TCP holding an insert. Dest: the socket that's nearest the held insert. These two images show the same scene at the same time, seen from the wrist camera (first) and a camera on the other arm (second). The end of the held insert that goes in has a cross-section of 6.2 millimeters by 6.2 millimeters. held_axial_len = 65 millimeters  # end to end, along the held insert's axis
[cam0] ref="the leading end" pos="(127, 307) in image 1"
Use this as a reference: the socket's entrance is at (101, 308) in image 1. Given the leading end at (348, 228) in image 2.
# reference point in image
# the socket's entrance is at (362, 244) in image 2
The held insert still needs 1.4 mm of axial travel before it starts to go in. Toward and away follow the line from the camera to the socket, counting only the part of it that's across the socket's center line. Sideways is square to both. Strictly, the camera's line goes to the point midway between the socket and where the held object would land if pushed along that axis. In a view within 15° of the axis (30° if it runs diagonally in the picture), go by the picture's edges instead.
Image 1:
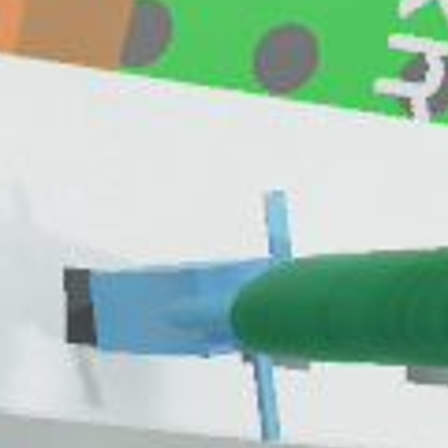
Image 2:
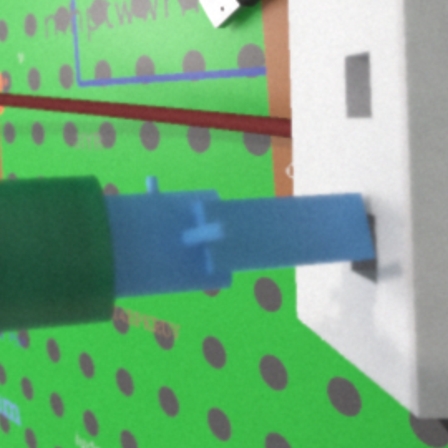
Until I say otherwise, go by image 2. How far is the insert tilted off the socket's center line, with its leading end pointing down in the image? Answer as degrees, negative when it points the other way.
-3

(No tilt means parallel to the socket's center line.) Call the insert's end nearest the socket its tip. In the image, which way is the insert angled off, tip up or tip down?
Tip up

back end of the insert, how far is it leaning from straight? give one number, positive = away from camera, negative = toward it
-16°

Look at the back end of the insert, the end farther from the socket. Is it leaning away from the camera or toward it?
Toward it
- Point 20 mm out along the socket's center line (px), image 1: (242, 225)

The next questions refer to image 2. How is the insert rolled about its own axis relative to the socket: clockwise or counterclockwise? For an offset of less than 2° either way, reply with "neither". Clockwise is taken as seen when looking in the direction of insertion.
Counterclockwise

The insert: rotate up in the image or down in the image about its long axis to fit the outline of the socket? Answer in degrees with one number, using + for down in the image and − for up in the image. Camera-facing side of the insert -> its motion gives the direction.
14
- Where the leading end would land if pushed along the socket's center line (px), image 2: (362, 228)
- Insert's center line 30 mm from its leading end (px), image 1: (359, 306)

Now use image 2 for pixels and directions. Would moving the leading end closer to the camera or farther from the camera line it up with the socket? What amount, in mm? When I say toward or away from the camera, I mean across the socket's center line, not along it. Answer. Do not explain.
Farther, 0.4 mm
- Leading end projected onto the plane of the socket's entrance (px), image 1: (119, 312)
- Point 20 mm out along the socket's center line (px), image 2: (156, 245)
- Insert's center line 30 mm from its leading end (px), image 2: (53, 249)

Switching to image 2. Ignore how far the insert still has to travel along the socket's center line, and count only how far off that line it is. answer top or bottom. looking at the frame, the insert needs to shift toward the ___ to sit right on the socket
bottom

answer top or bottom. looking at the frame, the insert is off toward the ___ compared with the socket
top
